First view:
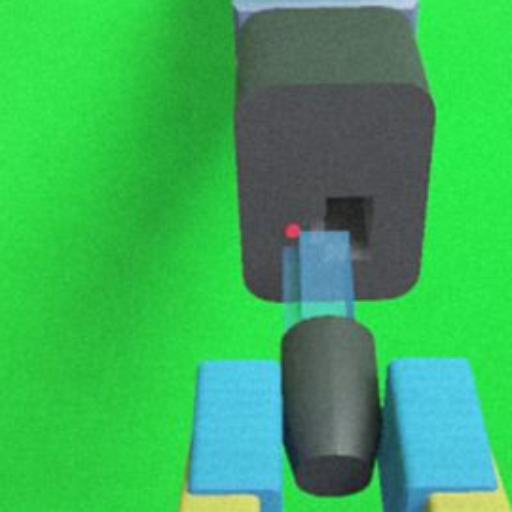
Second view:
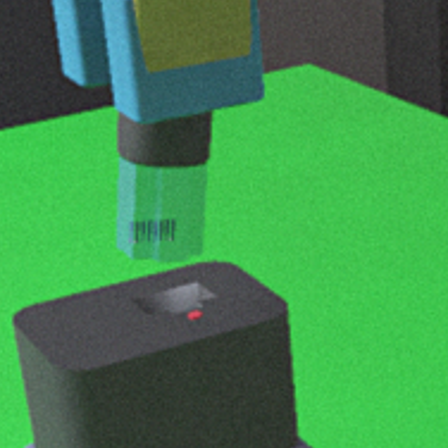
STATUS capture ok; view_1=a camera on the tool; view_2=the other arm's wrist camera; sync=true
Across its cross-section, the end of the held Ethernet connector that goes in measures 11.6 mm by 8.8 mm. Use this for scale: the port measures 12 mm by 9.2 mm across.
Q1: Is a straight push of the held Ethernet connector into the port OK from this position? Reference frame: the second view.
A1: Not yet. Swing the held Ethernet connector's rear end 9 degrees left and 3 degrees to the near side, pivoting on its tip. Shift the held Ethernet connector 1.2 mm right and 5.3 mm to the far side. Then push it straight in.
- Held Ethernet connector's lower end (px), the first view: [322, 258]
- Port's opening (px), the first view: [348, 229]
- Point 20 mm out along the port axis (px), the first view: [359, 320]
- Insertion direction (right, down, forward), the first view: [-0.01, -0.62, 0.78]
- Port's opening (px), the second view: [173, 298]
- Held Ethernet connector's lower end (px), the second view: [159, 251]
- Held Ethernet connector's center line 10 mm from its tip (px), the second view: [162, 189]
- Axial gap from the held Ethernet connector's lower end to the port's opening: 10.5 mm
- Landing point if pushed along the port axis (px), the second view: [167, 312]
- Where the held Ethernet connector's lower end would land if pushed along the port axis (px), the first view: [319, 213]
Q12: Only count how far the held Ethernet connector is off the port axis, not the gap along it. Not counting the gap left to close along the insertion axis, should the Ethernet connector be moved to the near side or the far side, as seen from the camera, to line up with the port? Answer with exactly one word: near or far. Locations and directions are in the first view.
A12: far
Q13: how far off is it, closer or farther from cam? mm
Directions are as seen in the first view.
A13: closer, 3.4 mm
